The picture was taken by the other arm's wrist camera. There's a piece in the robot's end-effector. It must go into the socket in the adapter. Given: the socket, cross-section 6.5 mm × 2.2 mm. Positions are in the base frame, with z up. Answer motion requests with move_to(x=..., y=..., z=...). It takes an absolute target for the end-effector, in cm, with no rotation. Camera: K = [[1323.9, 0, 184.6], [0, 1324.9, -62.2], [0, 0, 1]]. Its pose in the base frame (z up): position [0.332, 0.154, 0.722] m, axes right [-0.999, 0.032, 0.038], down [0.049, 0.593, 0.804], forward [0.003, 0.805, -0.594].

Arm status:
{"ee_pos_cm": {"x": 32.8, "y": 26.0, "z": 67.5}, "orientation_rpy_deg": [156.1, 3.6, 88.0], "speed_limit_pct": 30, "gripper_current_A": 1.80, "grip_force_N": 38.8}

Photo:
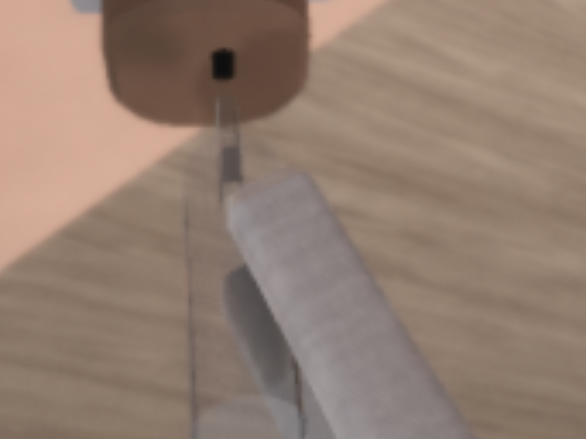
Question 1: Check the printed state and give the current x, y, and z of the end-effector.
{"x": 32.8, "y": 26.0, "z": 67.5}
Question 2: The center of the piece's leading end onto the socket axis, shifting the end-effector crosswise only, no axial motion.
move_to(x=32.8, y=26.0, z=67.5)
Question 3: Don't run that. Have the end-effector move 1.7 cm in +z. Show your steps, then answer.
Now at {"x": 32.8, "y": 26.0, "z": 67.5}
Move by {"x": 0.0, "y": 0.0, "z": 1.7}
x: 32.8 + 0.0 = 32.8
y: 26.0 + 0.0 = 26.0
z: 67.5 + 1.7 = 69.2
=> move_to(x=32.8, y=26.0, z=69.2)
